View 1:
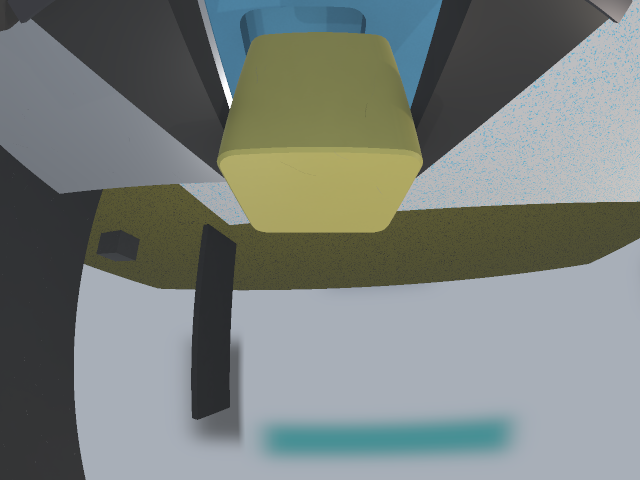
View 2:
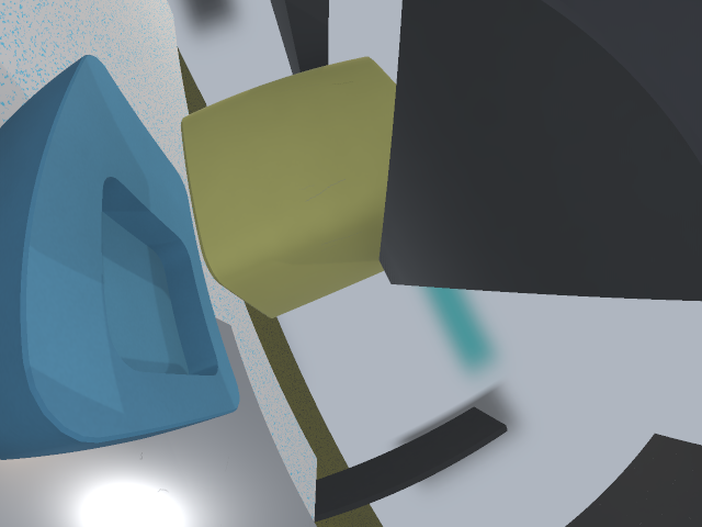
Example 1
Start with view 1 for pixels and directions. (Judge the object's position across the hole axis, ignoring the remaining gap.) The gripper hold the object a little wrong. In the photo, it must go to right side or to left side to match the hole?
Left side

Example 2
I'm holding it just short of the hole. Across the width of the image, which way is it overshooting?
To the right.

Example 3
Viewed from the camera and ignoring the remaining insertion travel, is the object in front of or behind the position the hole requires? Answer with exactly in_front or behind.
in_front

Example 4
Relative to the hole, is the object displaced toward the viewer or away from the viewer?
Toward the viewer

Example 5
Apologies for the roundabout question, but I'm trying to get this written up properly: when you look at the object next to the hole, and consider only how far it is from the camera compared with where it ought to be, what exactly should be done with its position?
Move it farther from the camera
